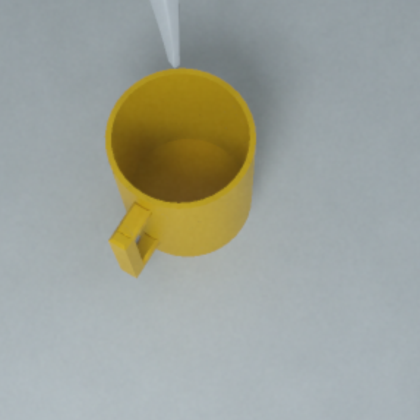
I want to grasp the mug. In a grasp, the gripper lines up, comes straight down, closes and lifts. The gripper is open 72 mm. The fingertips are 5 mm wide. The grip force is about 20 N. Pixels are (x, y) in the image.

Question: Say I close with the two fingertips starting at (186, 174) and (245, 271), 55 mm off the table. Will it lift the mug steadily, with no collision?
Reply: Yes.
